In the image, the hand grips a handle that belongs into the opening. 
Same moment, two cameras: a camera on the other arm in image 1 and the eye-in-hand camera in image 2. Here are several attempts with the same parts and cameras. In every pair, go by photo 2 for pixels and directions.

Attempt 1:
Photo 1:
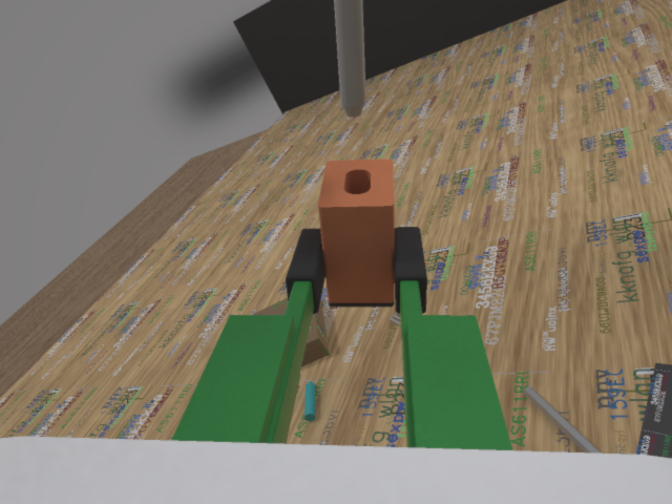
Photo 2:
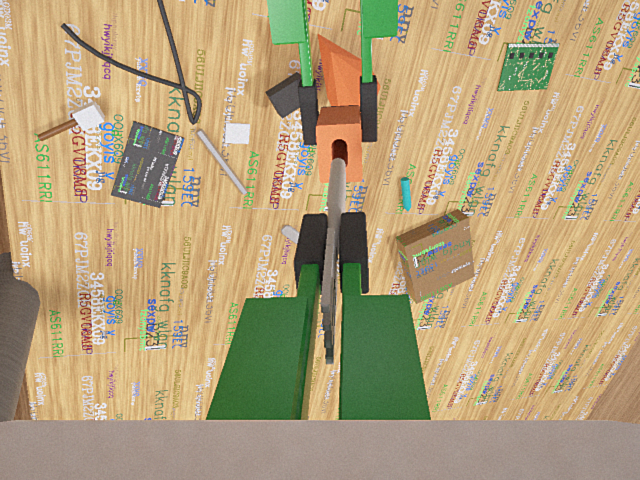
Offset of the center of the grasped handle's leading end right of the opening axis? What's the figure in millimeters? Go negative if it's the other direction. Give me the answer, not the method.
0.0
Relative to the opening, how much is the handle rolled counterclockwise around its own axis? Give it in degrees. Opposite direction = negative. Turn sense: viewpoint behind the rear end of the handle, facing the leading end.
0
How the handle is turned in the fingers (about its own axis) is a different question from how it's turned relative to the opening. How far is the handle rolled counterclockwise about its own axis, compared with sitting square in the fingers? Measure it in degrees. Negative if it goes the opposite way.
0
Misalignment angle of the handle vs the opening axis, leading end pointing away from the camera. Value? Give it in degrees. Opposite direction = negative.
0
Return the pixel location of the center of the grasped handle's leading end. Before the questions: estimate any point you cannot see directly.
[338, 170]
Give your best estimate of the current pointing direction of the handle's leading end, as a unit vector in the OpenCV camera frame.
[0.06, -0.48, 0.87]
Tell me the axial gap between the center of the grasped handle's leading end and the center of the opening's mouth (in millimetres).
21.6 mm

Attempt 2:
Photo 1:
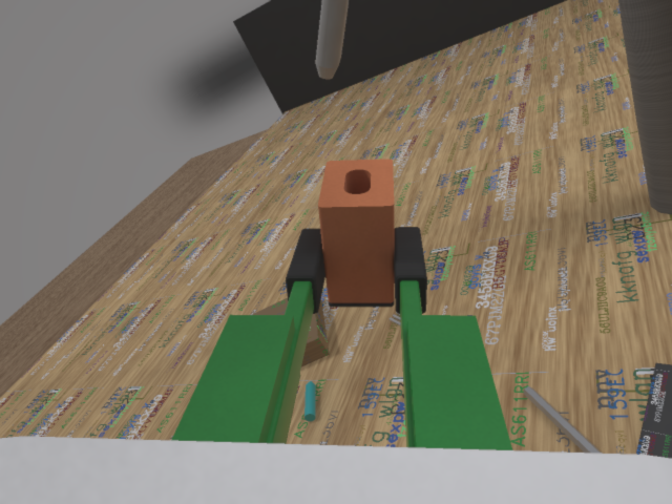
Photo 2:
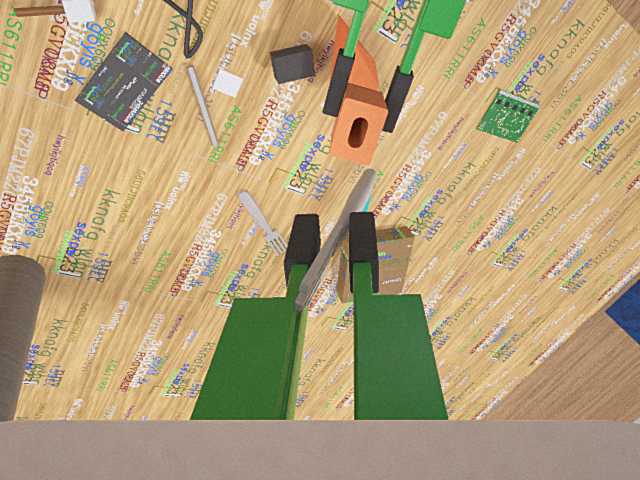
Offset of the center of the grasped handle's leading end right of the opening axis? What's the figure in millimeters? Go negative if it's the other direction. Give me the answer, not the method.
3.4
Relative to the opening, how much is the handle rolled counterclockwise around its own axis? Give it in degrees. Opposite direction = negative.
-1
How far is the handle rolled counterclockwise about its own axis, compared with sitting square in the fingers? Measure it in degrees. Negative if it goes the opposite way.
-21
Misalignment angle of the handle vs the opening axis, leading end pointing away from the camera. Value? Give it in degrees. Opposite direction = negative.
6
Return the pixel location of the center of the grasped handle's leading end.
[368, 180]
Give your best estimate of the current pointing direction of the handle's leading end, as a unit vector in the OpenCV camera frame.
[0.25, -0.40, 0.88]
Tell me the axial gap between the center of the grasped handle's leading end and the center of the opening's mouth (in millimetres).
28.7 mm

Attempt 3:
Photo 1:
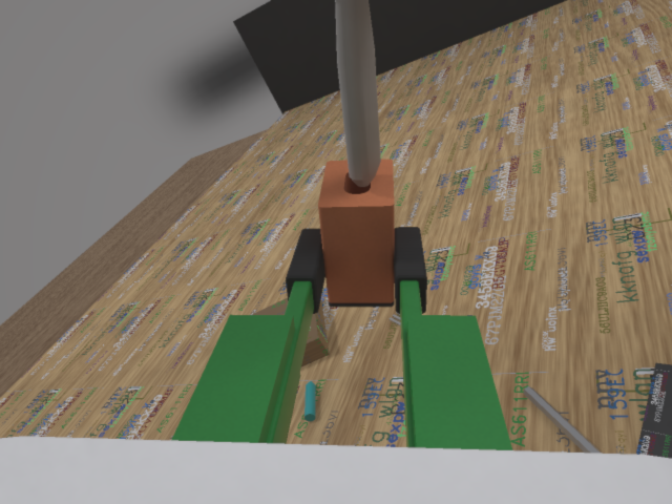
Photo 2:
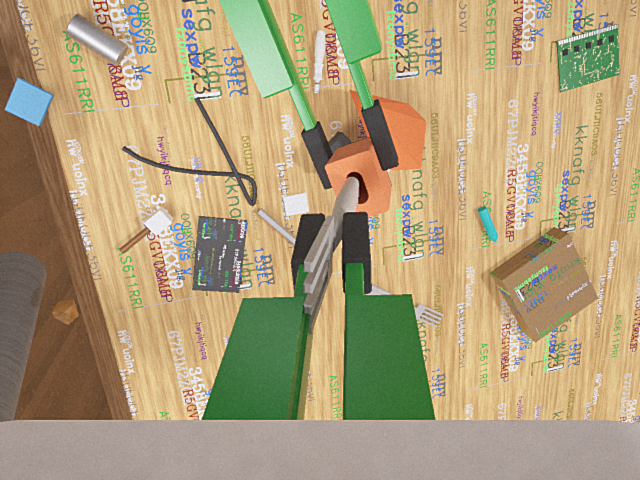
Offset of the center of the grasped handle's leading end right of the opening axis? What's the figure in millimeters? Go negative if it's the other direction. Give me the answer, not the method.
-1.8
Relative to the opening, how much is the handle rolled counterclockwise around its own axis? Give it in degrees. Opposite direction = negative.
-22
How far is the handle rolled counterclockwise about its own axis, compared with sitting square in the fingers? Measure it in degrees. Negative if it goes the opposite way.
-5
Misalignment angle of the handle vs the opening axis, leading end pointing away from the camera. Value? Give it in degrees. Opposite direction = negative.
3
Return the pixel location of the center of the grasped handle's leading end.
[352, 190]
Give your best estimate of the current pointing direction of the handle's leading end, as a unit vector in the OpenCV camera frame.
[0.16, -0.32, 0.93]
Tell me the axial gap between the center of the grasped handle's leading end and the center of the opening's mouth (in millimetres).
0.4 mm

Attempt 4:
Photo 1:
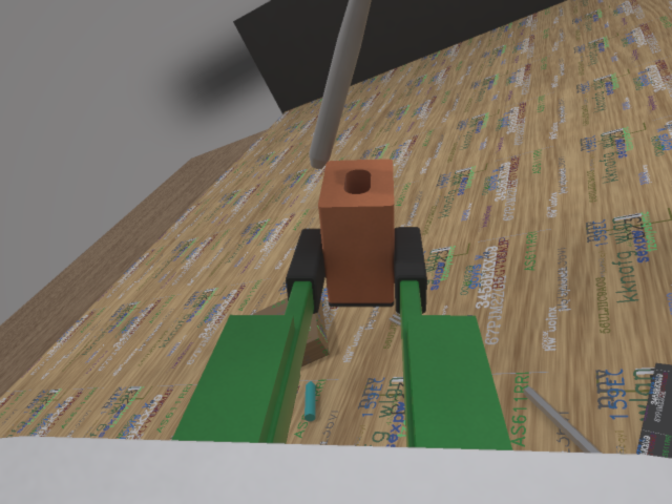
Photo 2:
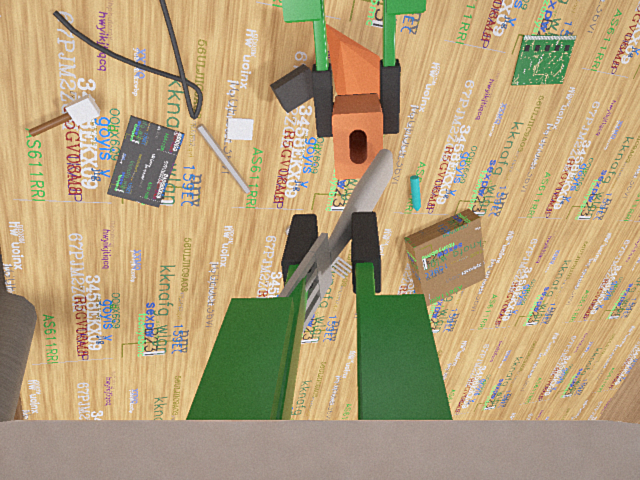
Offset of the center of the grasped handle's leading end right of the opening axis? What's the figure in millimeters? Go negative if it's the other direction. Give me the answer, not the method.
11.8
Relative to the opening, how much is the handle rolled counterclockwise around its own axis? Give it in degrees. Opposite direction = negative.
0
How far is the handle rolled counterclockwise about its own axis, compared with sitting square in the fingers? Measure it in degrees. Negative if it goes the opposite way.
1
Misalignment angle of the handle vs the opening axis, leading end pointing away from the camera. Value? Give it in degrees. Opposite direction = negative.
-3
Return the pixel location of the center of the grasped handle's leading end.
[387, 160]
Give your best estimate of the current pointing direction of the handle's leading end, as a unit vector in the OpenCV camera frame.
[0.37, -0.54, 0.76]
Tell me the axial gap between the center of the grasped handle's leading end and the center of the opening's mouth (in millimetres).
3.6 mm
